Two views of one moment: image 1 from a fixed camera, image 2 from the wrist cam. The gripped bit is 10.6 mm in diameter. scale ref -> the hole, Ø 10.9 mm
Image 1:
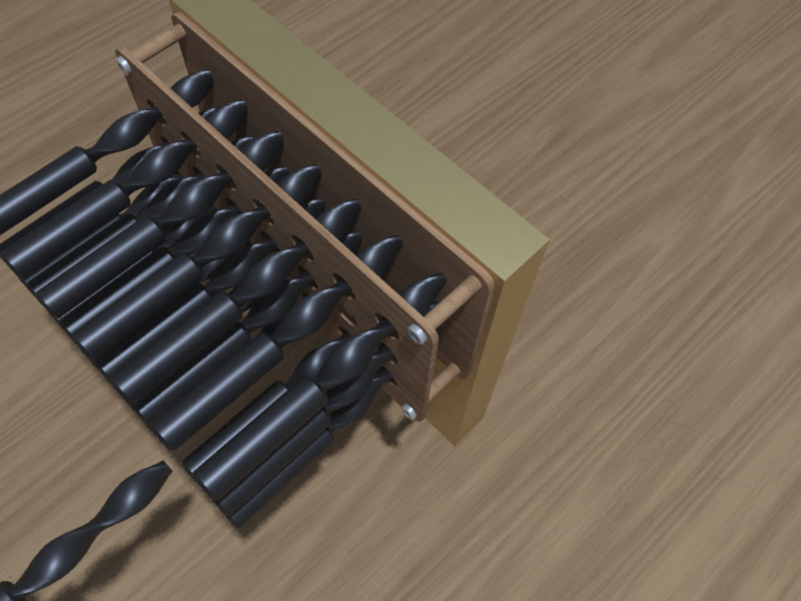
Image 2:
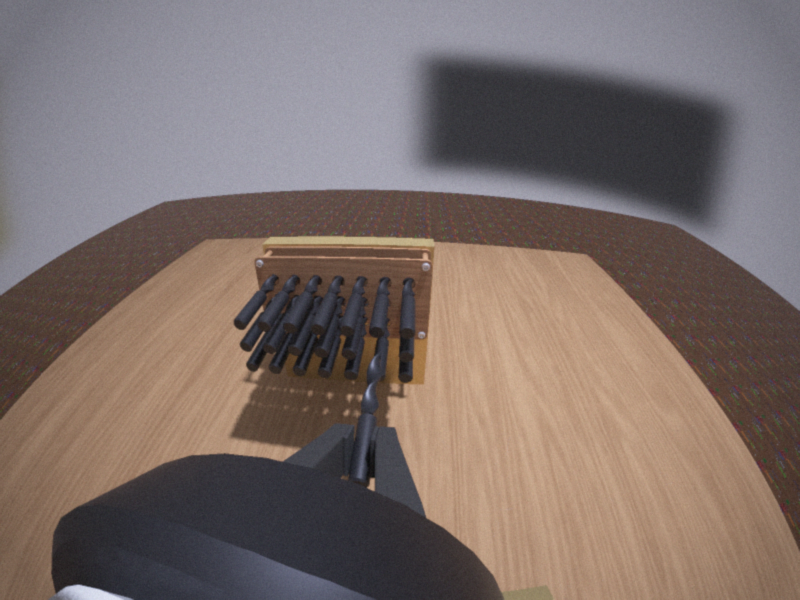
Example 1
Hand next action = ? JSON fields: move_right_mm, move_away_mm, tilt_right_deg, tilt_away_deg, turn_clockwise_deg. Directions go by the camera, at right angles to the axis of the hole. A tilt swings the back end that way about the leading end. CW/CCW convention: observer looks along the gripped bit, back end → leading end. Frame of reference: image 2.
{"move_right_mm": -0.1, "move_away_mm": 0.0, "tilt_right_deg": 0, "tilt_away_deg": 0, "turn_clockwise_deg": 0}
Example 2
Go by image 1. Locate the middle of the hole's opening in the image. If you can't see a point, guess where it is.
x=345, y=314
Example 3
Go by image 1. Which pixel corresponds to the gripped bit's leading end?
x=168, y=465
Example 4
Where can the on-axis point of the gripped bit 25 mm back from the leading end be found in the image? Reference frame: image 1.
x=98, y=523
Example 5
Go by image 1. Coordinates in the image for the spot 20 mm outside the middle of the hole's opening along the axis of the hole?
x=301, y=351
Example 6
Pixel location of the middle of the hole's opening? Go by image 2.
x=385, y=303
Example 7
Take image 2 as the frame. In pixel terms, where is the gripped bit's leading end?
x=377, y=358
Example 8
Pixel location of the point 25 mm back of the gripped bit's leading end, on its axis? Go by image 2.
x=373, y=384
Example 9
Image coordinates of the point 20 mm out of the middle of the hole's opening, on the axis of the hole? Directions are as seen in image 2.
x=383, y=315
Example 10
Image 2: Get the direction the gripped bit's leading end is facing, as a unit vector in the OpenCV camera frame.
[0.04, -0.50, 0.87]
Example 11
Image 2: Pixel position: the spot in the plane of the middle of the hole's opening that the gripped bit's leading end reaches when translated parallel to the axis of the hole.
x=385, y=303
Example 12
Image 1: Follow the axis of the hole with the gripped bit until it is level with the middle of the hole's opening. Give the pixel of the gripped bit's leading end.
x=346, y=314
